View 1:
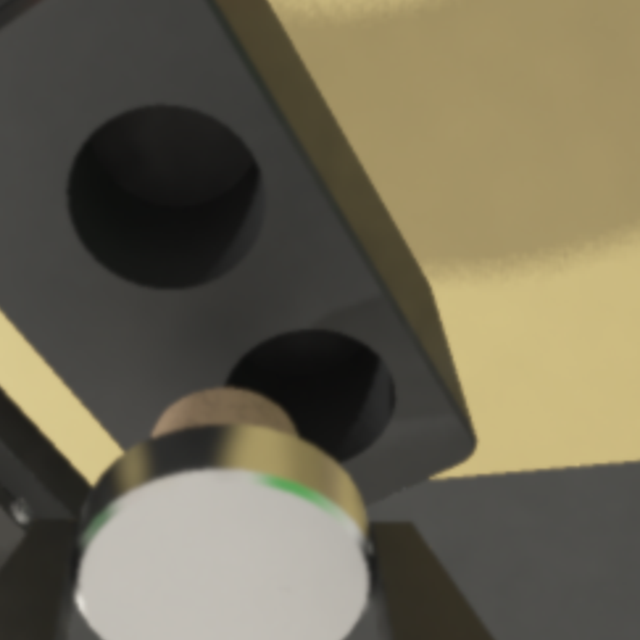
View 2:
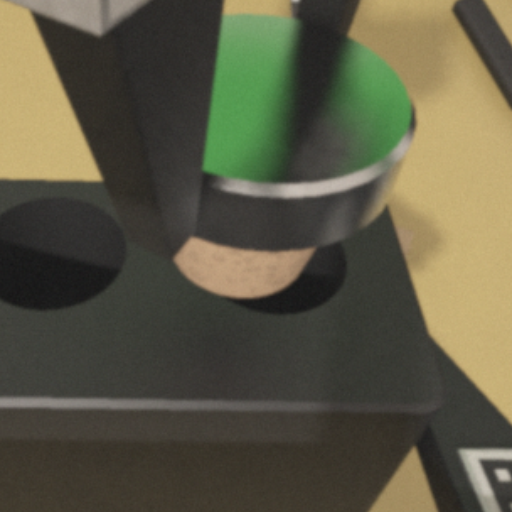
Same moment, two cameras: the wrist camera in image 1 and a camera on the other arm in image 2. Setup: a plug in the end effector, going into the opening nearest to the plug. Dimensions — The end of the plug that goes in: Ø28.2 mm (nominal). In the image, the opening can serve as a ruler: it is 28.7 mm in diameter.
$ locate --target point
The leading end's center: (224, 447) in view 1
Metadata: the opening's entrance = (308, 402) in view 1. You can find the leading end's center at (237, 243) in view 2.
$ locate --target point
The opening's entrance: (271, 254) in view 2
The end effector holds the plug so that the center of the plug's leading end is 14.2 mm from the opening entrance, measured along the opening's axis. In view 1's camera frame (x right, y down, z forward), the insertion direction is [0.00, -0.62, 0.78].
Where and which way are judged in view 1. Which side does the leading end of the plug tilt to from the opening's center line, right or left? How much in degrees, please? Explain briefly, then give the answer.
Leading end at (224, 447)
20 mm back along its center line: (224, 538)
If it were straight, that would be at (224, 538)
The difference has a component of 0.0 px right
At about 7.24 px/mm, that's 0.0 / 7.24 = 0.0 mm
Its tail end leans asin(0.0 / 20) = 0° that way
=> 0 deg
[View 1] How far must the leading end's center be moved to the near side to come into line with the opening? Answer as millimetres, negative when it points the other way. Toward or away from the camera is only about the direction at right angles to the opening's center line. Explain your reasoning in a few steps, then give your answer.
View 1: leading end at (224, 447), opening at (308, 402)
View 2: leading end at (237, 243), opening at (271, 254)
Let g be the gap along the axis, d the offset away from view 1's camera, and s the offset to the right in view 1
s ≈ -13.6 mm
In view 1 it looks 5.5 mm out along the axis: 0.59 g + 0.8 d + 0.05 s = 5.5
In view 2 it looks 0.5 mm out along the axis: 0.68 g - 0.16 d + 0.71 s = 0.5
Solving: g = 14.3 mm, d = -2.8 mm
=> -2.8
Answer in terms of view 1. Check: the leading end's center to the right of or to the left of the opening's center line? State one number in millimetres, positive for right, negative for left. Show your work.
Leading end at (224, 447), opening at (308, 402)
Gap along the axis ≈ 14.2 mm
Pushed straight in, it lands at (225, 393)
Its miss has a component of 82.9 px left
Scale that way ≈ 6.09 px/mm
Offset = 82.9 / 6.09 = 13.6 mm
=> -13.6
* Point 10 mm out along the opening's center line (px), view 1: (312, 440)
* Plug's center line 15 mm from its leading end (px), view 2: (249, 174)
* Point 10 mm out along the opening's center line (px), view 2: (279, 216)
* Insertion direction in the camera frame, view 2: [-0.03, 0.66, 0.75]
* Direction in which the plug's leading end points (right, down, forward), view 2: [-0.03, 0.66, 0.75]
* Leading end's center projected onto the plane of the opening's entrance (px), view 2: (228, 297)
